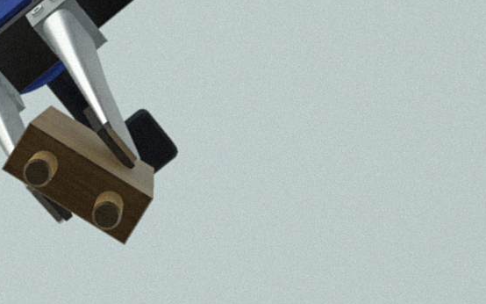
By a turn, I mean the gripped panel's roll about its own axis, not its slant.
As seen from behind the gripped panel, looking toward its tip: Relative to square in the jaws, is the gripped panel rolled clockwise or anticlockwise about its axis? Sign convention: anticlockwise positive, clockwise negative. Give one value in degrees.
-19
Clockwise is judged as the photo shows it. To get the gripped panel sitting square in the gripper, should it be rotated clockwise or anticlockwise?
clockwise
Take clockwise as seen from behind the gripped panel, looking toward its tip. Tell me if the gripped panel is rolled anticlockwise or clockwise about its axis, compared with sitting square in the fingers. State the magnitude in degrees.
clockwise, 19°
